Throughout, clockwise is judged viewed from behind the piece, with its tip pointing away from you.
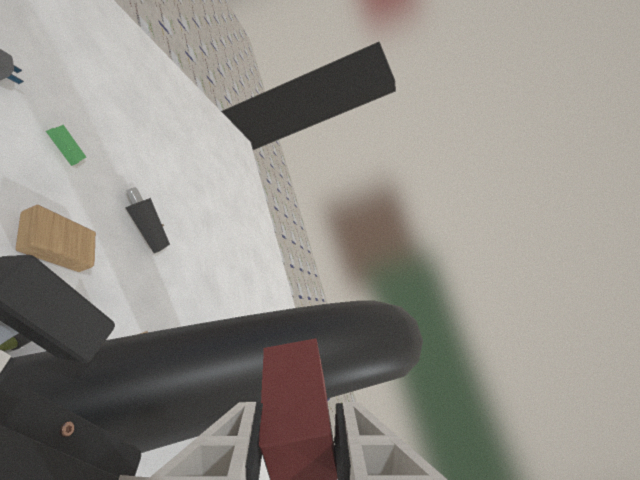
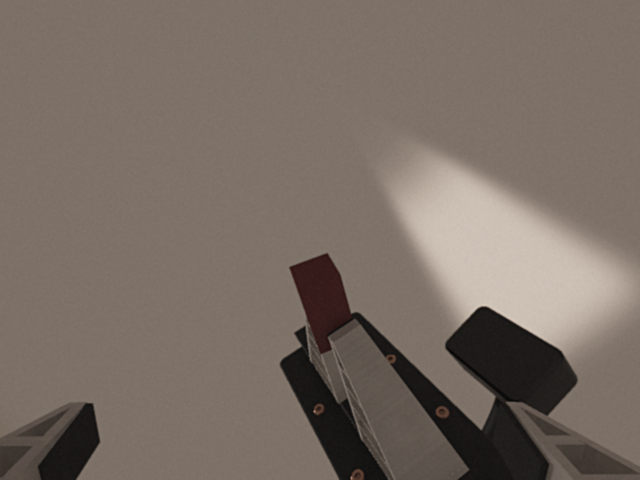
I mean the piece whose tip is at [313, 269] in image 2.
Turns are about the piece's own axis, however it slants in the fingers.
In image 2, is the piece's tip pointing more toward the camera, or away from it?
toward
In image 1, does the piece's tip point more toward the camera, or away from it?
away
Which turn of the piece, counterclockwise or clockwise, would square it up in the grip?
clockwise
